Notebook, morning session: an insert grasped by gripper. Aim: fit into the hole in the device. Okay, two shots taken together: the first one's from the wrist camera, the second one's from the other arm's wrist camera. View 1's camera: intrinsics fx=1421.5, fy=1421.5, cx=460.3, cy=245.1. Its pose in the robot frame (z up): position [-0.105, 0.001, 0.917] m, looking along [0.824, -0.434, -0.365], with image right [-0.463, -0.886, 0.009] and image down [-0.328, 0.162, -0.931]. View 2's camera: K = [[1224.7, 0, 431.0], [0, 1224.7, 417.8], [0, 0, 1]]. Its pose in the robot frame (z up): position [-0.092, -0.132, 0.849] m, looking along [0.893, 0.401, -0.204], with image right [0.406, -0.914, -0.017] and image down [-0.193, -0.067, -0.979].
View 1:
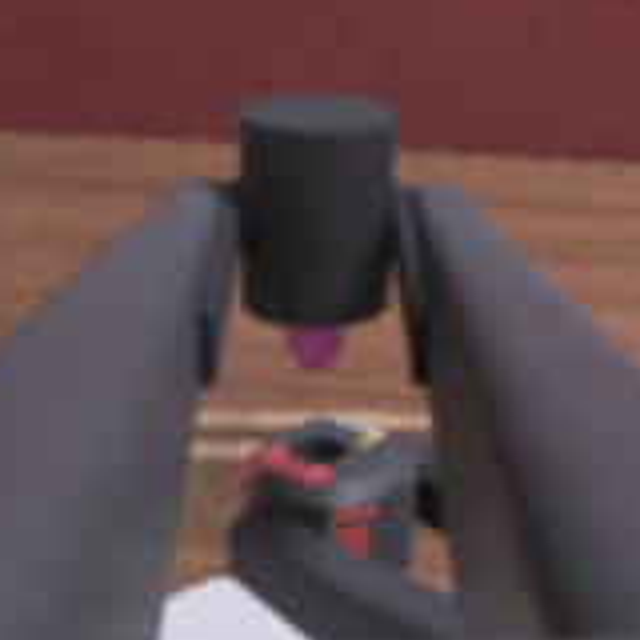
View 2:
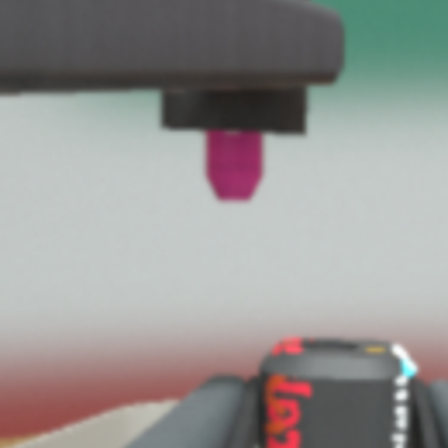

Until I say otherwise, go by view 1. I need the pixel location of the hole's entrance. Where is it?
(316, 449)
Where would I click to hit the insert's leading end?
(314, 365)
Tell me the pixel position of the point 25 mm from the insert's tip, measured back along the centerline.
(317, 152)
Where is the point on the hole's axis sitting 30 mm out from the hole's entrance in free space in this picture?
(319, 226)
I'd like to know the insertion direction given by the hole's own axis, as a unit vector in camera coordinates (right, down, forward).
[-0.04, 0.94, 0.33]
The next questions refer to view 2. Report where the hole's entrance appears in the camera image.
(328, 345)
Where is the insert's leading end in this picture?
(233, 201)
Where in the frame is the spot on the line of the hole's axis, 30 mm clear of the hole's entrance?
(333, 104)
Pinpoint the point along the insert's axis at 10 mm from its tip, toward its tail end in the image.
(234, 113)
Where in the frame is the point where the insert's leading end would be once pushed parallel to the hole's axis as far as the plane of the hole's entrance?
(232, 354)
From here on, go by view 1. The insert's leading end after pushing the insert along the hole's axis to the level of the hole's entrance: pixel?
(312, 506)
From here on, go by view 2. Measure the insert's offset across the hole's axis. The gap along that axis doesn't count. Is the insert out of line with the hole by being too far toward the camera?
Yes
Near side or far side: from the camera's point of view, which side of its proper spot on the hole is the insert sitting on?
Near side
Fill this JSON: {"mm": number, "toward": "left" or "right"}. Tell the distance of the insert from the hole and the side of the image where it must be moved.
{"mm": 11.8, "toward": "right"}
